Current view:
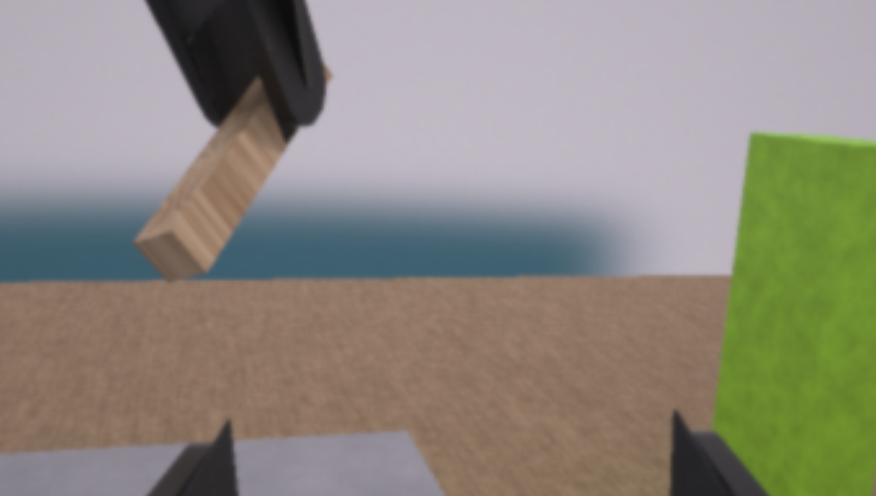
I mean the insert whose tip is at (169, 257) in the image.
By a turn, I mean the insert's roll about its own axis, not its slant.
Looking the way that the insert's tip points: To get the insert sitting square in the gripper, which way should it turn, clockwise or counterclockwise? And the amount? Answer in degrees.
17 degrees counterclockwise

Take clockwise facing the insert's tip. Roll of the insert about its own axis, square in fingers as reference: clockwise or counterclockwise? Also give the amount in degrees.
17 degrees counterclockwise

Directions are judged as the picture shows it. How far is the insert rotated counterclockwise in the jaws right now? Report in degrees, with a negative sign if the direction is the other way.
17
